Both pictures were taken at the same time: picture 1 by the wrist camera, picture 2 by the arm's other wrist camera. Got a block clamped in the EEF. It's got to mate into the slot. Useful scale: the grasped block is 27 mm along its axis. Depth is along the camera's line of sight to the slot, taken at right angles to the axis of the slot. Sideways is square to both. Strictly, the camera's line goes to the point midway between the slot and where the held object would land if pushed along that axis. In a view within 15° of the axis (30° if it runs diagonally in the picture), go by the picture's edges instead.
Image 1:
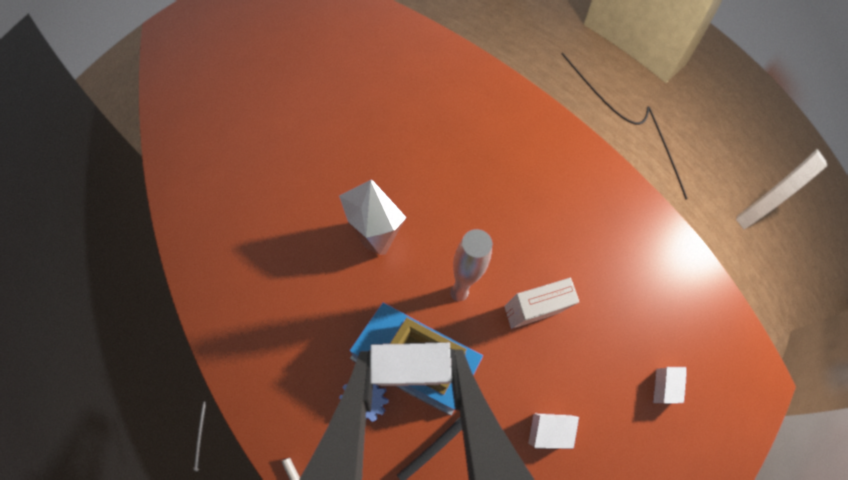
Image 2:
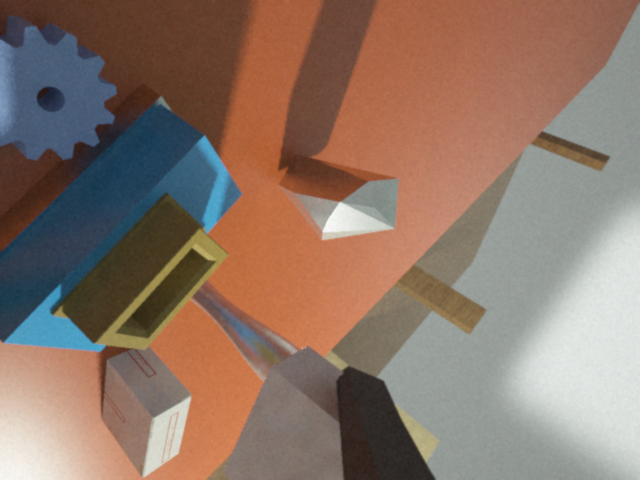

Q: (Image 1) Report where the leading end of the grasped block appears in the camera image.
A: (414, 368)

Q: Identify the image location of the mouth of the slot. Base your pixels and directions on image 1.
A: (425, 351)

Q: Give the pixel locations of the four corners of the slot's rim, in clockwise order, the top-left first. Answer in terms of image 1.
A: (410, 329), (453, 352), (442, 374), (397, 350)

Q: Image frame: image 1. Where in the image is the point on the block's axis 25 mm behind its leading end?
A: (410, 363)

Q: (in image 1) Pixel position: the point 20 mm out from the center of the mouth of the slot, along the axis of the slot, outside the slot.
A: (428, 344)

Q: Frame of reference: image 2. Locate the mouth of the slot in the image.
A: (170, 293)

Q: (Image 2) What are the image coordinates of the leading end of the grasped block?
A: (266, 406)

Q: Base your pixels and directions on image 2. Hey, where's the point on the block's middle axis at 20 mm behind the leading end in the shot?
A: (326, 460)

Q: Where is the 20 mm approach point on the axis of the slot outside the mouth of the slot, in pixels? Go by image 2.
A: (209, 328)

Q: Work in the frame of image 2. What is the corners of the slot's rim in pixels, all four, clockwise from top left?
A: (194, 249), (211, 263), (149, 333), (122, 328)

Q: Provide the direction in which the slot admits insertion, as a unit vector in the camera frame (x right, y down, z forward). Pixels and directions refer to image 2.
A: [-0.78, -0.57, 0.27]

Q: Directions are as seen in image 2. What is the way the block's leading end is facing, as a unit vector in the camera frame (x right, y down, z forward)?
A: [-0.78, -0.47, 0.40]

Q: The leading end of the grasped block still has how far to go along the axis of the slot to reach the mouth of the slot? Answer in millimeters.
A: 55.4 mm

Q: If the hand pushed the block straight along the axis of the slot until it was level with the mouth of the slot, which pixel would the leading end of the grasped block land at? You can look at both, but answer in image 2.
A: (129, 280)

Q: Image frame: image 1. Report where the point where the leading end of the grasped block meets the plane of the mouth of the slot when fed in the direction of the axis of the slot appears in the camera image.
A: (409, 384)

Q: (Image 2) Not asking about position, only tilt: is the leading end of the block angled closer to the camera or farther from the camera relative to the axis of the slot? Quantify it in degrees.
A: farther, 9°

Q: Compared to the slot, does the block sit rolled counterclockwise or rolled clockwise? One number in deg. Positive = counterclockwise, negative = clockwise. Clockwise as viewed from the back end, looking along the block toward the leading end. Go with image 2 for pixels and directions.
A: +31

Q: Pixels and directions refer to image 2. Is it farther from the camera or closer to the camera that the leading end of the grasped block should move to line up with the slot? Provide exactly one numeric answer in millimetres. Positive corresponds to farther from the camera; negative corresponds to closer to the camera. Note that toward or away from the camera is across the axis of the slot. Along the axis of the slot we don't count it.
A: +24.8
